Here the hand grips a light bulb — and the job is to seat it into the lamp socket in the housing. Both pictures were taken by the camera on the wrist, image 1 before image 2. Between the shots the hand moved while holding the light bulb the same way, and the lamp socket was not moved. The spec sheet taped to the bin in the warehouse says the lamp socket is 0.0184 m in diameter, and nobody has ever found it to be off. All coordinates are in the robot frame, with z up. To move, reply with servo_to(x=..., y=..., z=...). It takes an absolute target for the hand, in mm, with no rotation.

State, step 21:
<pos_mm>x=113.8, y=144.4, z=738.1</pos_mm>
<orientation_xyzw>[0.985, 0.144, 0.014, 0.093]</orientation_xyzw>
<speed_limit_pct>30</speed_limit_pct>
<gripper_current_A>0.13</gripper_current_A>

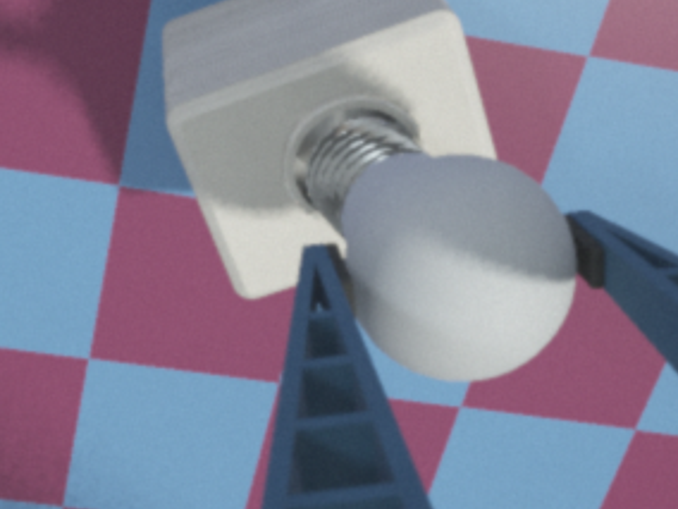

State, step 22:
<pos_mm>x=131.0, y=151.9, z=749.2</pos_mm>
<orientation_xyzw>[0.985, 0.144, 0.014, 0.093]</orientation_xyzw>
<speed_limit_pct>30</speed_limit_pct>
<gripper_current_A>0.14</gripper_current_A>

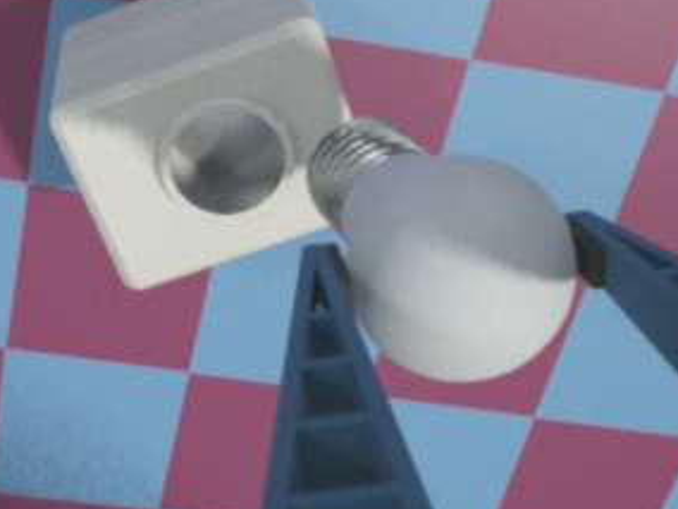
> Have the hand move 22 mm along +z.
servo_to(x=131.0, y=151.9, z=771.2)
